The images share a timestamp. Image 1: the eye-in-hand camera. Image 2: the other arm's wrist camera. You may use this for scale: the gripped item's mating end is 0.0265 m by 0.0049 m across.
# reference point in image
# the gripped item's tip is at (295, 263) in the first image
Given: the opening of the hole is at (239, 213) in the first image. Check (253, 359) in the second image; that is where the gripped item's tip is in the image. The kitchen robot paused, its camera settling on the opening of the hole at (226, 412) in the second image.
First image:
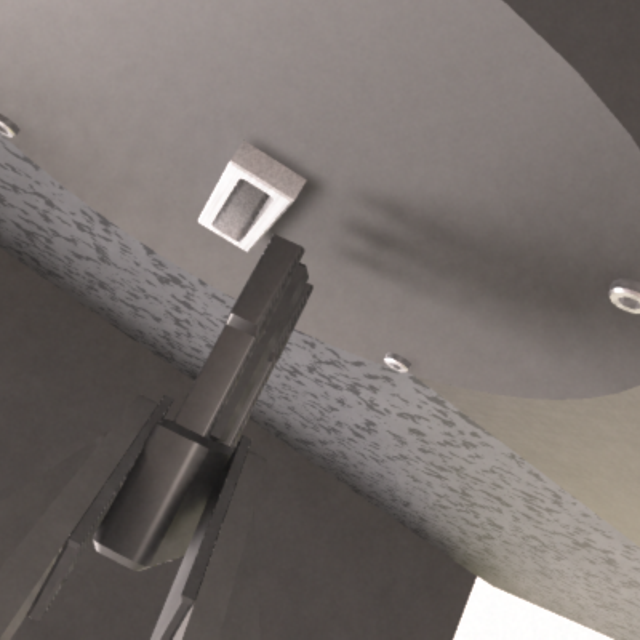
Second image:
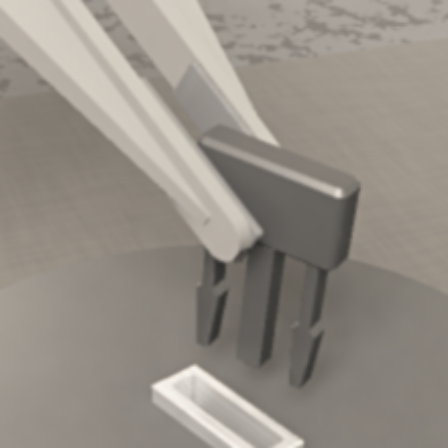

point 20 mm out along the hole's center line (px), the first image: (173, 319)
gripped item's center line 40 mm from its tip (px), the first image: (165, 513)
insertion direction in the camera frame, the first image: [0.43, -0.80, 0.42]
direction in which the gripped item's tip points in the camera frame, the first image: [0.41, -0.85, 0.32]
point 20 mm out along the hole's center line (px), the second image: (224, 325)
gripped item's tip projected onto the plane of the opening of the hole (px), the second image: (253, 376)
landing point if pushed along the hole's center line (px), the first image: (307, 242)

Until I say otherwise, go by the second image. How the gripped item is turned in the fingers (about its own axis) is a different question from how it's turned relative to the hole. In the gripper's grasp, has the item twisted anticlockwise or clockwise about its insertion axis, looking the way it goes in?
Anticlockwise

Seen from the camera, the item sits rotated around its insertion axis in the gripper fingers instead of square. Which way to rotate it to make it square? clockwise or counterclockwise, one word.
clockwise

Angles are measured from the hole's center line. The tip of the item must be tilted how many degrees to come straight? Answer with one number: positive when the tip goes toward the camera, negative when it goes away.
+2°

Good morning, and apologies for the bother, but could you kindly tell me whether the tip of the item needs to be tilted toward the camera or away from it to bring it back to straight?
Toward

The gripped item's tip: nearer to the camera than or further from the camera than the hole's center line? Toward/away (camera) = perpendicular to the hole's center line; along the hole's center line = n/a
further

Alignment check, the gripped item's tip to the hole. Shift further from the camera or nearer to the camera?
nearer

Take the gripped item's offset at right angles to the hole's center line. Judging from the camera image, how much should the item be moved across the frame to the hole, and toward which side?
5.3 mm toward the left

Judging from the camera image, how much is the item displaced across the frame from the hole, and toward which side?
5.3 mm toward the right

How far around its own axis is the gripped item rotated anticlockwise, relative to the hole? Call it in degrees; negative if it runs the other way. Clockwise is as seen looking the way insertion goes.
19

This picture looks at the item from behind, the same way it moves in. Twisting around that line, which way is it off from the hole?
Counterclockwise.

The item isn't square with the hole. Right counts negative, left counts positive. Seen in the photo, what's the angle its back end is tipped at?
-6°

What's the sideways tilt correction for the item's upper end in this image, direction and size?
Left, 6°

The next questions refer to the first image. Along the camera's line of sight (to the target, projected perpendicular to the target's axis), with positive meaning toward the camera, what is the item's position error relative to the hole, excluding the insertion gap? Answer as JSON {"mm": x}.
{"mm": 4.6}

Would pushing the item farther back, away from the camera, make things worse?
No
